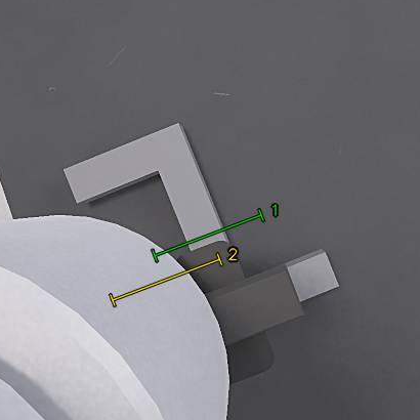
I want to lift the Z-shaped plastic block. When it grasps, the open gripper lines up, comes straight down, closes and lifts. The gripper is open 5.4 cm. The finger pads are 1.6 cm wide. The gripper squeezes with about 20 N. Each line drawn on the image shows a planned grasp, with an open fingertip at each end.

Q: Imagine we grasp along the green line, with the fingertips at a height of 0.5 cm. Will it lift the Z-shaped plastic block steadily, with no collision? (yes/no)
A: yes
